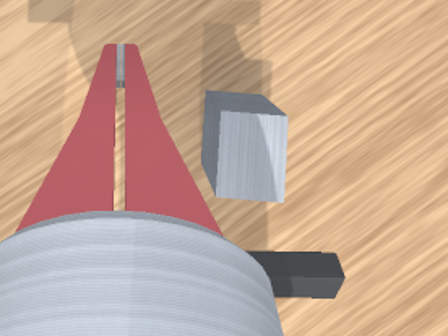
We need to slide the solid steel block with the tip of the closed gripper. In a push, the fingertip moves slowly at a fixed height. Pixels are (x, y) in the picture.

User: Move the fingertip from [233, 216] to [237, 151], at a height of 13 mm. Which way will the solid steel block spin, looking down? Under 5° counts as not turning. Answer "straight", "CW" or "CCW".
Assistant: straight
